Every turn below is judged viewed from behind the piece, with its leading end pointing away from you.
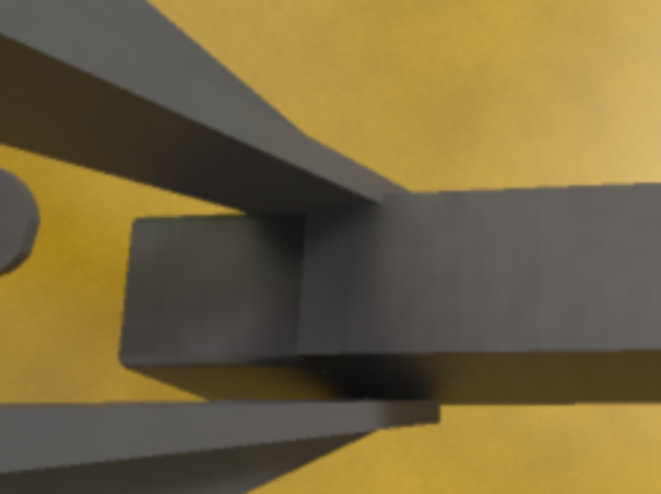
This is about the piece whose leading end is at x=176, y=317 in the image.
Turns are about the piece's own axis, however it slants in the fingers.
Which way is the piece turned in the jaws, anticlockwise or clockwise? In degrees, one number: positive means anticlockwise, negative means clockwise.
-10.9
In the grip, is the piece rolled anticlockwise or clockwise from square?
Clockwise
